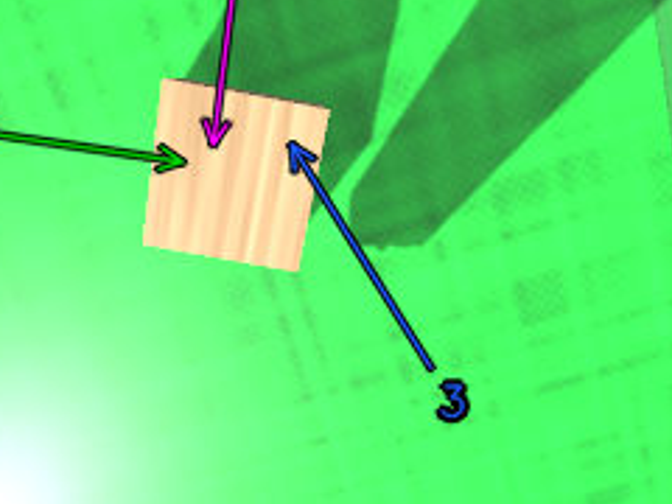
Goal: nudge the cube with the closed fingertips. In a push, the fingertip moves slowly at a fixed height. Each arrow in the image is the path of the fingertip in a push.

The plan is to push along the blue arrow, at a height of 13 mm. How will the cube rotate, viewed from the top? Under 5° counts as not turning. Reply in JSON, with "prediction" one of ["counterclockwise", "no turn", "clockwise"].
{"prediction": "counterclockwise"}
